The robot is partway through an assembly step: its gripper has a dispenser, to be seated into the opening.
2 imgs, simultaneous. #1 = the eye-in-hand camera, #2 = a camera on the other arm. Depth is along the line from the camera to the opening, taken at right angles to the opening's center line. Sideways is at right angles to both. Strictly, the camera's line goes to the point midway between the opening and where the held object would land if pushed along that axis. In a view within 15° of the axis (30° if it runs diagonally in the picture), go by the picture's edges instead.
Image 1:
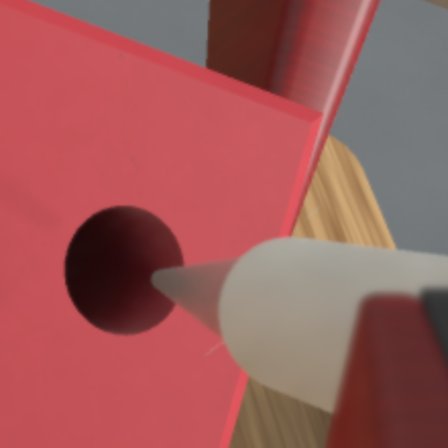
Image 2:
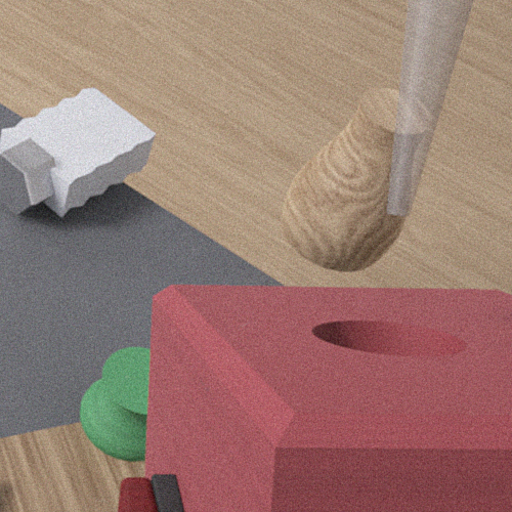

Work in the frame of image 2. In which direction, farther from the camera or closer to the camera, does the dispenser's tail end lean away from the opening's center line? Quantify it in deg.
5 degrees farther
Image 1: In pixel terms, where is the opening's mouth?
(124, 270)
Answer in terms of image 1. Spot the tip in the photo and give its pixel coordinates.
(161, 279)
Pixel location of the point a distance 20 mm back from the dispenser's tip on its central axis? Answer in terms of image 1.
(225, 296)
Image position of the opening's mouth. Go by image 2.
(387, 337)
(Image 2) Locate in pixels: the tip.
(397, 215)
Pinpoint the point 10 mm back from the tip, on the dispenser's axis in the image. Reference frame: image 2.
(424, 78)
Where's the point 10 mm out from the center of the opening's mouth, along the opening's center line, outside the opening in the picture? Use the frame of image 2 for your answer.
(399, 203)
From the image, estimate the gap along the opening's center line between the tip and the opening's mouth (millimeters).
9.1
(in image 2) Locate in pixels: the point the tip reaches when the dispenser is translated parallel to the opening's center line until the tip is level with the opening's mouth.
(387, 336)
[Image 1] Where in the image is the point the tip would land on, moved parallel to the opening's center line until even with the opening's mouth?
(122, 272)
